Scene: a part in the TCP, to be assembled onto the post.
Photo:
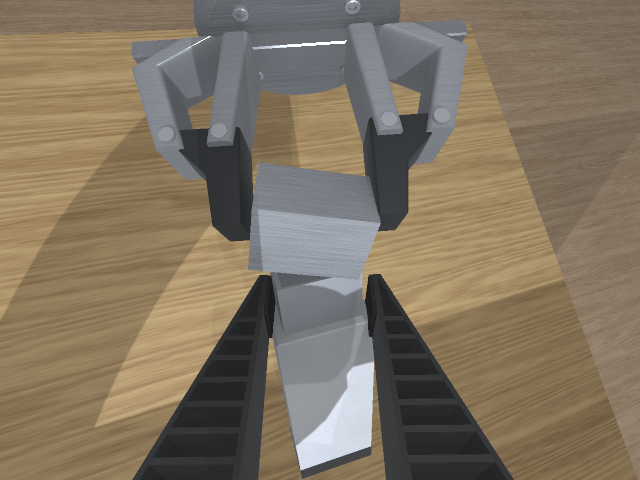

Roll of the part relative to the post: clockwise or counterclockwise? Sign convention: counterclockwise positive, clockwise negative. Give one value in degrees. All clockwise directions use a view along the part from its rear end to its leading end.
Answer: -14
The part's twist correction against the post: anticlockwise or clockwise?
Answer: The twist correction is anticlockwise.
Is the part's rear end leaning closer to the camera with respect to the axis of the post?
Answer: yes
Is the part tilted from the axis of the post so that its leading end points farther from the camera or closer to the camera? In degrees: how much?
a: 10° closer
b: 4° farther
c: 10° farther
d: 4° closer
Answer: c
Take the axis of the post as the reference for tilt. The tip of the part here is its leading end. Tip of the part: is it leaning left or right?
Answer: Left.
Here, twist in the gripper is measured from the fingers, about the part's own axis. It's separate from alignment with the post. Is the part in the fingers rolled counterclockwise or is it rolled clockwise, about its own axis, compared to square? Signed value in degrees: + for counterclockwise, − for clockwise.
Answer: -1
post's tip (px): (314, 265)
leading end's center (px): (304, 250)
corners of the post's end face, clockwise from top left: (268, 261), (346, 244), (362, 270), (276, 291)
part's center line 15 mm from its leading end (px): (311, 217)
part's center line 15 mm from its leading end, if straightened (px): (300, 212)
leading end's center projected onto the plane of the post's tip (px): (306, 267)
